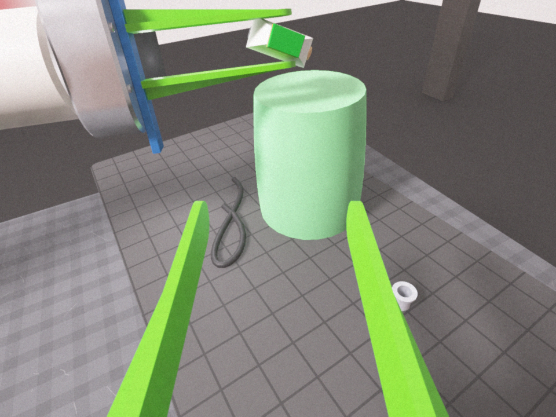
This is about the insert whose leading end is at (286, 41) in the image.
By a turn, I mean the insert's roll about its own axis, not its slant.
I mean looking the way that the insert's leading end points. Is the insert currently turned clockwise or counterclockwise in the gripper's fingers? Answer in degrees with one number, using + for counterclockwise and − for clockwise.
24
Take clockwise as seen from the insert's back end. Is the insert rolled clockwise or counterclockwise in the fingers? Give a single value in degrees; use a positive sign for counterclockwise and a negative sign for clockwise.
24
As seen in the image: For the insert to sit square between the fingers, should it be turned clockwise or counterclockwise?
Counterclockwise
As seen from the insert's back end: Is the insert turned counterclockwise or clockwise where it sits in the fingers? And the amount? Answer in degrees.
24° counterclockwise
